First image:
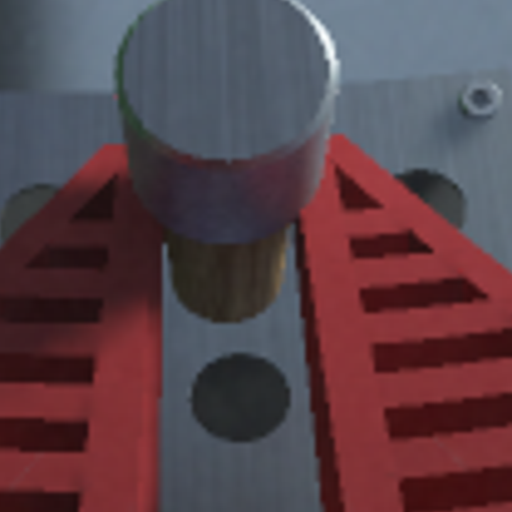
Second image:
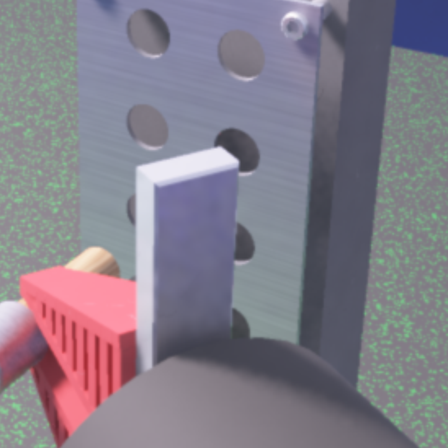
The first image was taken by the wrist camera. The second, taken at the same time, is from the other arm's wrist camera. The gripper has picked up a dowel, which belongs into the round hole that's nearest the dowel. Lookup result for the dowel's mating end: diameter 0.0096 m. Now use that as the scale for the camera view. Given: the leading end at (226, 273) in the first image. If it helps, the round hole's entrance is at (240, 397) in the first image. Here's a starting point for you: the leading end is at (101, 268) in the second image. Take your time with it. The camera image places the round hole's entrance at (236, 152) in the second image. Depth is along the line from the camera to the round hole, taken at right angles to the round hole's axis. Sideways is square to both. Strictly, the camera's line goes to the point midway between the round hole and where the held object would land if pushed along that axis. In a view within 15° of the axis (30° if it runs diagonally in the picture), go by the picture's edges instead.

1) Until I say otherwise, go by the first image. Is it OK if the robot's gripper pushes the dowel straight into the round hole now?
Yes. It's lined up and straight, so push it straight in.
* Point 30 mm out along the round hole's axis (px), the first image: (239, 344)
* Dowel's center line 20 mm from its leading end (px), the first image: (226, 194)
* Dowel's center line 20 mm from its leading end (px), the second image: (43, 313)
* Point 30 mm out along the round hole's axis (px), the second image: (172, 202)
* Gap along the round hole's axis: 60.0 mm
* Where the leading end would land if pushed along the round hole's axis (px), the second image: (239, 156)
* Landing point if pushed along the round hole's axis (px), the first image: (232, 403)
